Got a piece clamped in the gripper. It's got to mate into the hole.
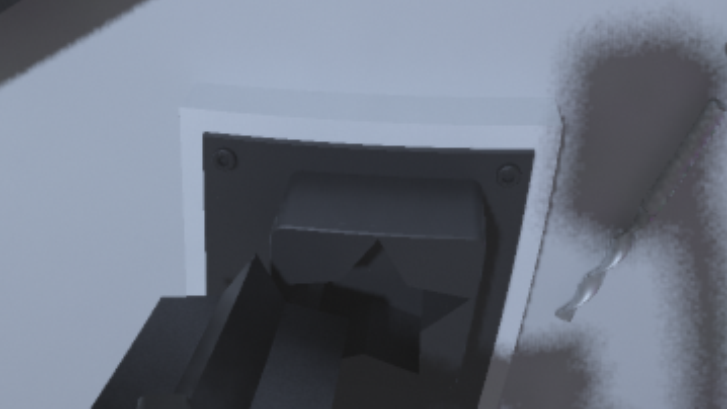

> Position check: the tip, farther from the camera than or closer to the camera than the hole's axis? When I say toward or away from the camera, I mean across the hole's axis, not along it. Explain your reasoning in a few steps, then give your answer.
Tip at (252, 333), hole at (369, 316)
Gap along the axis ≈ 7.0 mm
Pushed straight in, it lands at (259, 313)
Its miss has a component of 16.0 px farther from the camera
Scale that way ≈ 3.15 px/mm
Offset = 16.0 / 3.15 = 5.1 mm
So: Farther
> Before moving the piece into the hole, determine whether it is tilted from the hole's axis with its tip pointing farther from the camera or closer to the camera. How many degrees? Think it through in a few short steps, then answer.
Tip at (252, 333)
20 mm back along its center line: (230, 388)
If it were straight, that would be at (229, 397)
The difference has a component of 8.6 px closer to the camera
At about 3.05 px/mm, that's 8.6 / 3.05 = 2.8 mm
Its rear end leans asin(2.8 / 20) = 8° that way, so its tip points farther from the camera
So: Farther, 8°
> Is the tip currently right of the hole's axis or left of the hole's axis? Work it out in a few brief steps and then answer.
Tip at (252, 333), hole at (369, 316)
Gap along the axis ≈ 7.0 mm
Pushed straight in, it lands at (259, 313)
Its miss has a component of 108.0 px left
Scale that way ≈ 4.5 px/mm
Offset = 108.0 / 4.5 = 24.0 mm
So: Left
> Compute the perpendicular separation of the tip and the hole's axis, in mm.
24.5 mm
